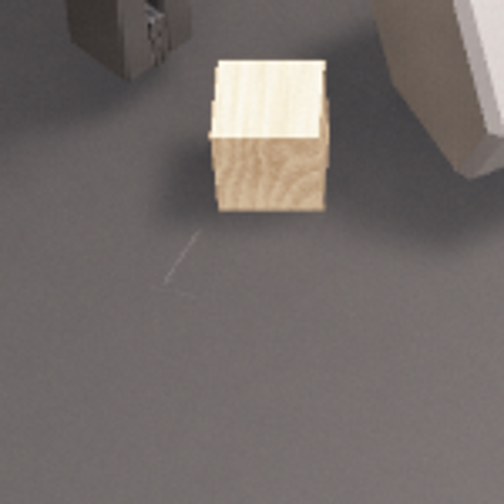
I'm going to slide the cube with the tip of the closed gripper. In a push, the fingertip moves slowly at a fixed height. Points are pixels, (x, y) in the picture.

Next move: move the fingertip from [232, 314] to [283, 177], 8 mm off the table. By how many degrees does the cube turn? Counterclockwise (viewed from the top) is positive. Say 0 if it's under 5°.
16
